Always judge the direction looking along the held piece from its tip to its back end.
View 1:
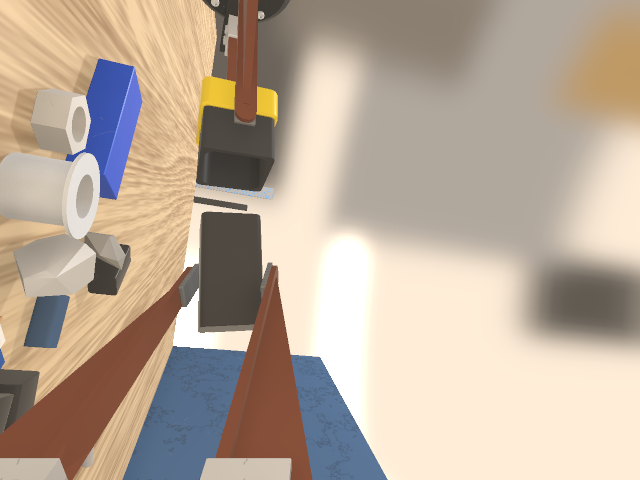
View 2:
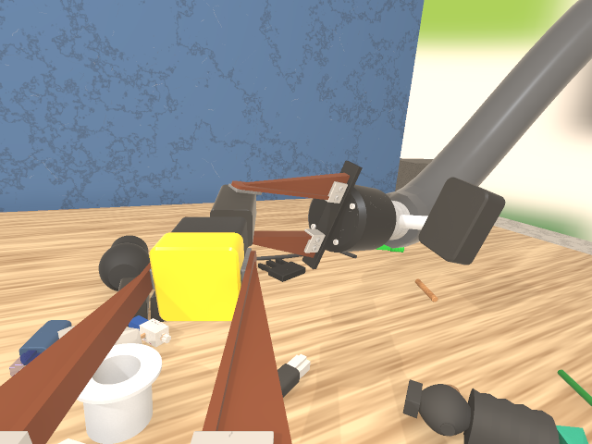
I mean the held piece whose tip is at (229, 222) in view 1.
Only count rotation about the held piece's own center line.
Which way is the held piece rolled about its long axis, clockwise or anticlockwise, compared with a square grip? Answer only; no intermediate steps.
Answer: Anticlockwise

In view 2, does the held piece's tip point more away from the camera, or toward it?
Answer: Toward
